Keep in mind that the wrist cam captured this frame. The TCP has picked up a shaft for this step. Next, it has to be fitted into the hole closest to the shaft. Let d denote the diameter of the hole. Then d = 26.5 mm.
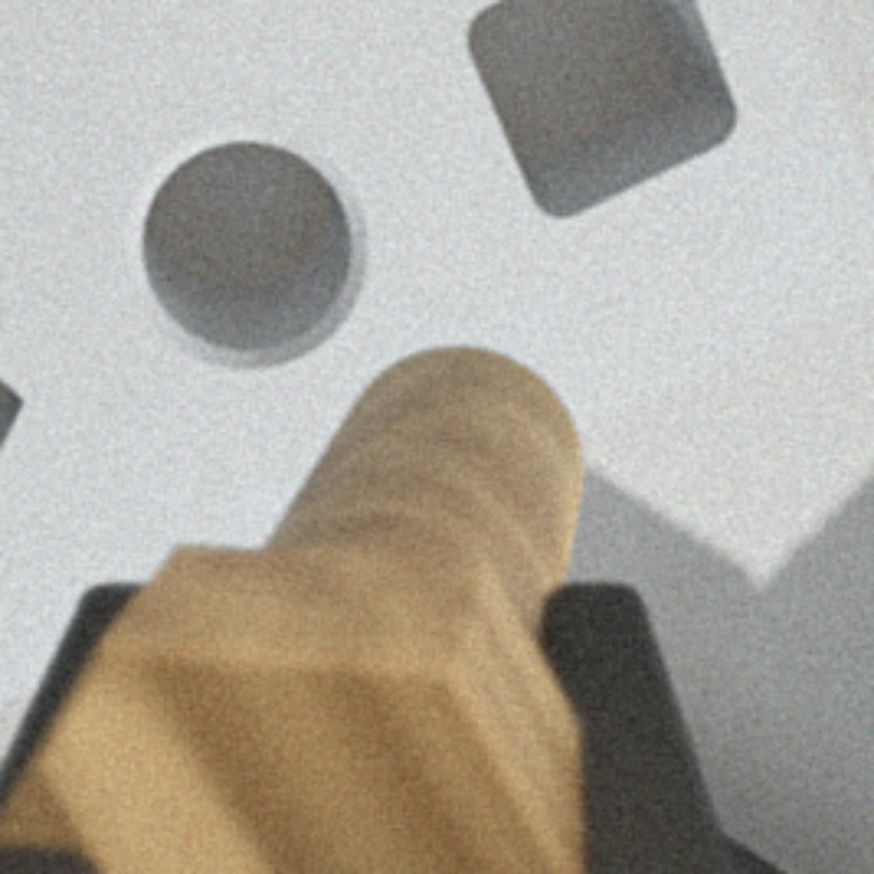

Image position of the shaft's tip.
x=459, y=467
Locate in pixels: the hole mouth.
x=247, y=250
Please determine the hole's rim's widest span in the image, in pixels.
213
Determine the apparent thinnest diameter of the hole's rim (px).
209
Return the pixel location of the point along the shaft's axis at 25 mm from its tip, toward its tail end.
x=427, y=549
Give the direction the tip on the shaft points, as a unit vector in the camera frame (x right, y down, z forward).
[0.11, -0.35, 0.93]
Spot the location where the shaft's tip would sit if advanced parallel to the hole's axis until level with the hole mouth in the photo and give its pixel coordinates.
x=373, y=265
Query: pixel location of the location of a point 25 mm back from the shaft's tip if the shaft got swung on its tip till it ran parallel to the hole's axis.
x=498, y=557
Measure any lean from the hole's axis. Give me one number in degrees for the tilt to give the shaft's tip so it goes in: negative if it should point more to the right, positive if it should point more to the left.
+13°
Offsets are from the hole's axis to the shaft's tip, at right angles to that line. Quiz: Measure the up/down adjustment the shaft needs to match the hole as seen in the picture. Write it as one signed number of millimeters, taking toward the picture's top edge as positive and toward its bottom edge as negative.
+2 mm
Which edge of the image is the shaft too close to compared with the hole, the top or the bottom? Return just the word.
bottom
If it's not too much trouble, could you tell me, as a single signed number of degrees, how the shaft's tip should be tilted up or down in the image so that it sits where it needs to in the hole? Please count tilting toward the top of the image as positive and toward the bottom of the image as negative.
+2°
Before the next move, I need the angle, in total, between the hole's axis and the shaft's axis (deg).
13
